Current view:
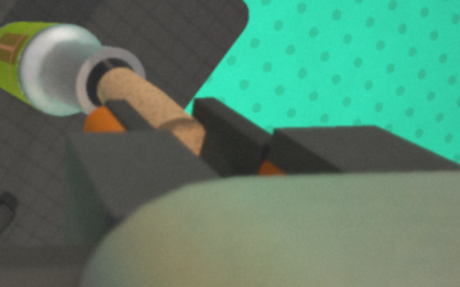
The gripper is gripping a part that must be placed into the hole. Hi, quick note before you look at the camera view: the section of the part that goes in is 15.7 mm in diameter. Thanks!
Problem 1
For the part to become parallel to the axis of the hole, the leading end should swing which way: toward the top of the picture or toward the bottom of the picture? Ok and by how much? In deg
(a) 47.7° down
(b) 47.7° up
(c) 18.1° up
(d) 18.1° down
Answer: d

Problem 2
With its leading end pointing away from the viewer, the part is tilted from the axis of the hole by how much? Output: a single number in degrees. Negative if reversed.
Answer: -6.5

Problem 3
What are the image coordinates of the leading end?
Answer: (116, 86)

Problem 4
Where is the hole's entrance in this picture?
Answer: (111, 84)

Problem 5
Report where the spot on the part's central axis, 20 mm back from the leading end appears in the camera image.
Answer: (148, 120)

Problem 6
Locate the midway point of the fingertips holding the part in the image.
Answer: (156, 125)

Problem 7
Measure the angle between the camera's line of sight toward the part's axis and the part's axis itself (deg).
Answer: 37.3°

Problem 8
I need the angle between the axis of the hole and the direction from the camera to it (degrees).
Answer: 26.1°

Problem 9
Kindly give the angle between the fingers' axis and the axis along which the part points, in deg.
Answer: 13.8°

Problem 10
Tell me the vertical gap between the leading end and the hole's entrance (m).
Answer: 0.0038 m

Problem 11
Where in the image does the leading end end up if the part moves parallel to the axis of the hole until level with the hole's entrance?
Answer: (111, 84)
